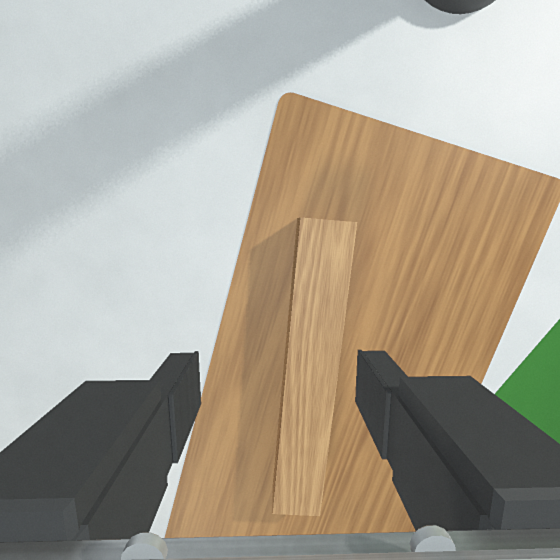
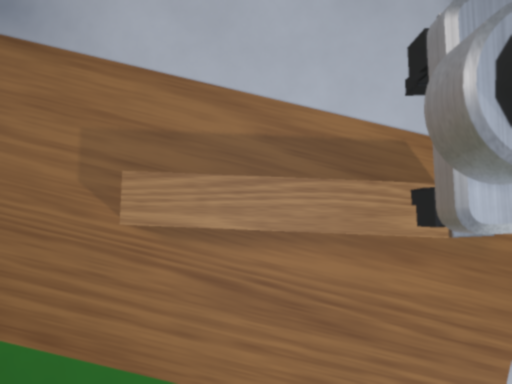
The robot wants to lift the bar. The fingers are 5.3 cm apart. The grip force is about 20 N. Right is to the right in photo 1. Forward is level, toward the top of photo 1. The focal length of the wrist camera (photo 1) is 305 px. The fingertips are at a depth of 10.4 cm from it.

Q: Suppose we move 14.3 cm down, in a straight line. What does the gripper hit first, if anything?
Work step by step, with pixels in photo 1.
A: Path of the gripper's tip: (278, 376) to (274, 289)
Height above the table: 16.1 cm to 1.7 cm
After 13.1 cm, a finger hits the bar at (310, 280).
Answer: The bar
